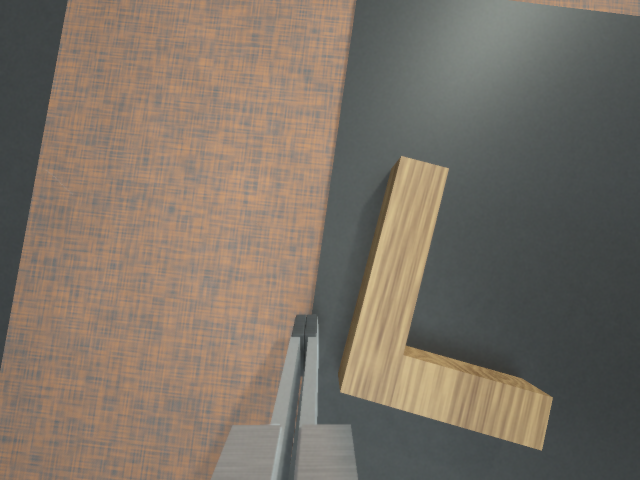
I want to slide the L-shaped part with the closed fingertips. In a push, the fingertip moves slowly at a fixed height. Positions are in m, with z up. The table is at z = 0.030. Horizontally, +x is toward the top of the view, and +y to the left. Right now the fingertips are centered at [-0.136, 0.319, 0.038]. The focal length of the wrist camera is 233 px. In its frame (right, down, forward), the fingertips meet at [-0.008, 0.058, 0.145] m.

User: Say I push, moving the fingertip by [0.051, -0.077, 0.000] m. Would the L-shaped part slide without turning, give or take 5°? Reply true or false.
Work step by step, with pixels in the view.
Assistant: The push goes from [307, 332] to [429, 250].
In the view, it goes mostly right.
The center of mass is at [416, 318].
The push's line passes above the center of mass.
Pushing right, above the center of mass, turns it clockwise.
Answer: false

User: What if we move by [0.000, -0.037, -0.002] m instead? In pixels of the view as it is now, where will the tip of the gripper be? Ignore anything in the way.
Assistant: [365, 331]

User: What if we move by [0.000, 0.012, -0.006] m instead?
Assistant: [288, 329]
